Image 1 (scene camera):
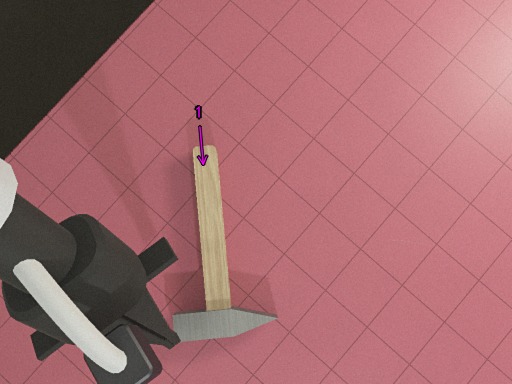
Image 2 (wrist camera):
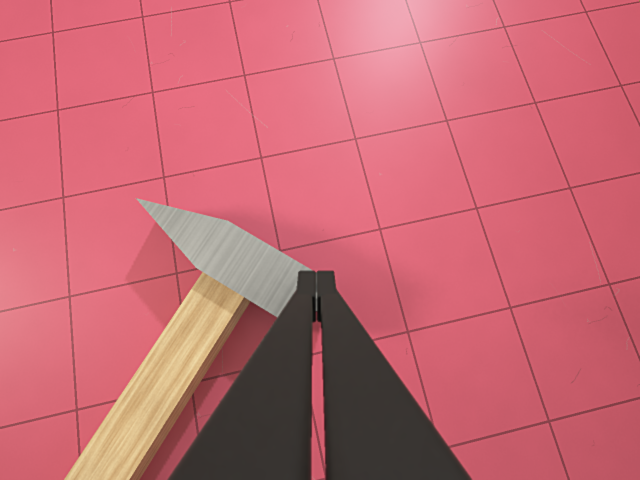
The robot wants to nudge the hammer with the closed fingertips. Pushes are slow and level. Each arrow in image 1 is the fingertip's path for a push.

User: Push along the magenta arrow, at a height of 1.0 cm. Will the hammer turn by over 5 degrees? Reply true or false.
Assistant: false
